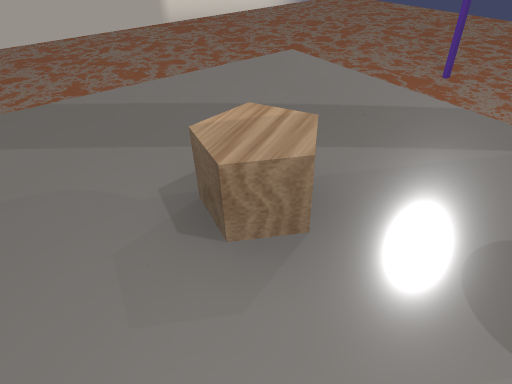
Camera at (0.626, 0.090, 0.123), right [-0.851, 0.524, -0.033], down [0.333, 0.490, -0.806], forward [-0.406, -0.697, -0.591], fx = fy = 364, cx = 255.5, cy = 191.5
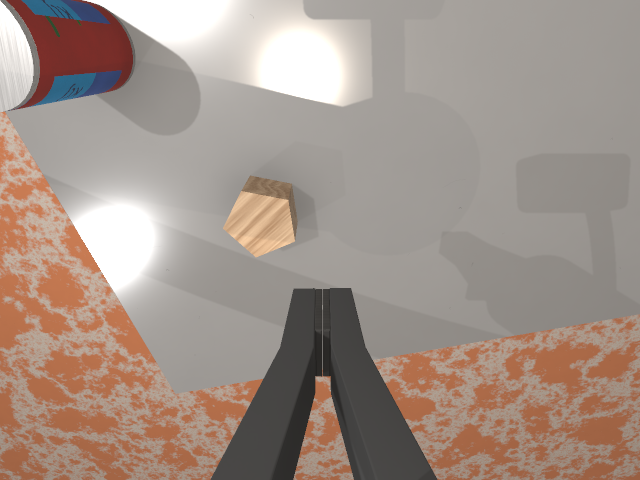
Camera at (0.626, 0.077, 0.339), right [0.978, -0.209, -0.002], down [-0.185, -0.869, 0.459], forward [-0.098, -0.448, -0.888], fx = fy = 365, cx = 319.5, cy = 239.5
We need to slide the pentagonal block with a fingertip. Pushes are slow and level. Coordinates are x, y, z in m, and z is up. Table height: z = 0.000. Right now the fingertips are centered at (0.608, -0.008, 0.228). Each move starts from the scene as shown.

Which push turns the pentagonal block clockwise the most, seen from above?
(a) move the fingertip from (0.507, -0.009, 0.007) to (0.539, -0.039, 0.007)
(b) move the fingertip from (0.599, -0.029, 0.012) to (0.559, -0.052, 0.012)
(b)

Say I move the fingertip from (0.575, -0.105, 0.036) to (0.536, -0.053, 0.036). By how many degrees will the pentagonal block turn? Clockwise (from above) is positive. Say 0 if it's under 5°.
24

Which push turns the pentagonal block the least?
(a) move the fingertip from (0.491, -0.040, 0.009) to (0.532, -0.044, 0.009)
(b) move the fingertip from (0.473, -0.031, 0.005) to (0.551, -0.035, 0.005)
(a)
